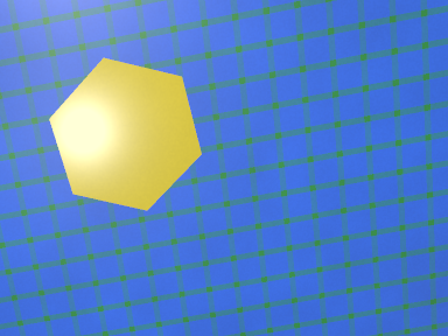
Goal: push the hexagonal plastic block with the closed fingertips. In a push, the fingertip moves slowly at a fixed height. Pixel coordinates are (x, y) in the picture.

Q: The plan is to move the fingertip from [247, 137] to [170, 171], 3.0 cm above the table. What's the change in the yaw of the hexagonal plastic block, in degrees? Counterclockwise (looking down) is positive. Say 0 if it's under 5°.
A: -28

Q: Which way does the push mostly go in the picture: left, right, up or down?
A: left
